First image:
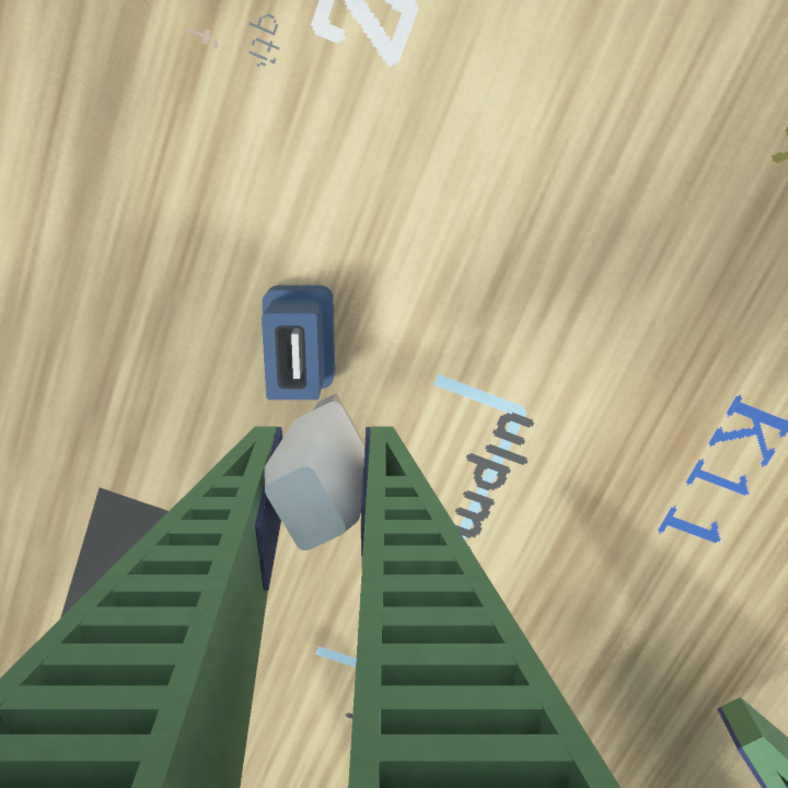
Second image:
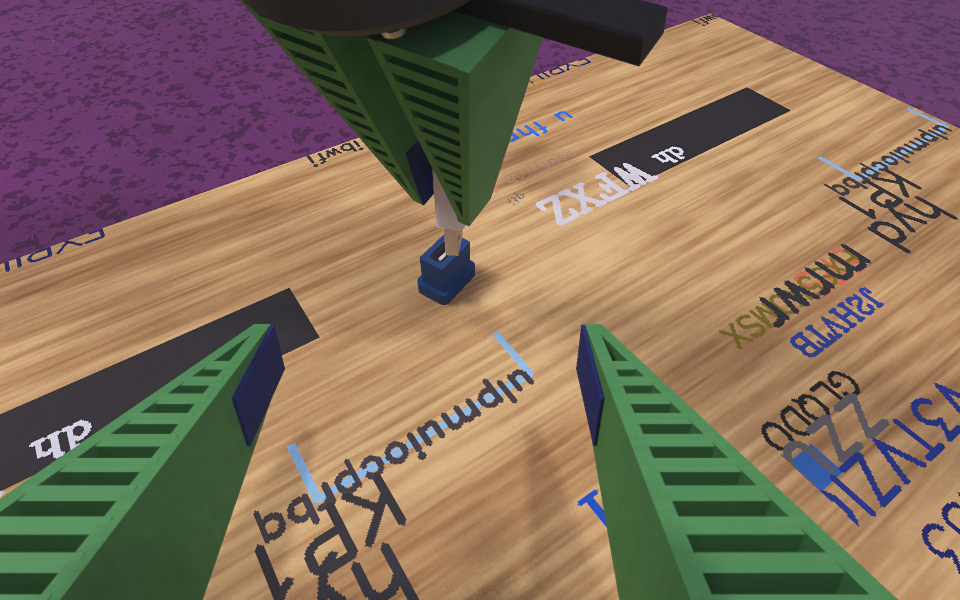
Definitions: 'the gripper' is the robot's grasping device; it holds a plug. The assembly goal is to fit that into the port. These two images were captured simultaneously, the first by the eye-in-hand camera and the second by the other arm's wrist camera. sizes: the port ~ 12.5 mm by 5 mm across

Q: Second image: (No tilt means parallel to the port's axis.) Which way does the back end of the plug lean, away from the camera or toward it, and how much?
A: Away from the camera, 6 degrees.

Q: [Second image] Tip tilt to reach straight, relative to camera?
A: 6° away from the camera.

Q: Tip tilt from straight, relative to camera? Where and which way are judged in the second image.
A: 6° toward the camera.

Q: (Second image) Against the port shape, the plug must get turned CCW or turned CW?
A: CW

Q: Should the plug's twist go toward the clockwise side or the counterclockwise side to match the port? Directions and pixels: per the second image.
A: clockwise

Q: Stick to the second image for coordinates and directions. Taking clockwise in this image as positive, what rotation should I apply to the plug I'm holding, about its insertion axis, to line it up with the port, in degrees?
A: +28°

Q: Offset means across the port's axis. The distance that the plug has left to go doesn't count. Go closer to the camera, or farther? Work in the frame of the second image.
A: Farther.

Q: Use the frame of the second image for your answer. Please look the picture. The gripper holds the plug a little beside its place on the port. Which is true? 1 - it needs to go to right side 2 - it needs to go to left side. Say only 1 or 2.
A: 2

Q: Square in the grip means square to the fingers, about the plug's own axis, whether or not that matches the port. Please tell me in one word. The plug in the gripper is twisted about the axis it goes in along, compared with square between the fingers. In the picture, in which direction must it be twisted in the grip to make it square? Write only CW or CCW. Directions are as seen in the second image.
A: CW
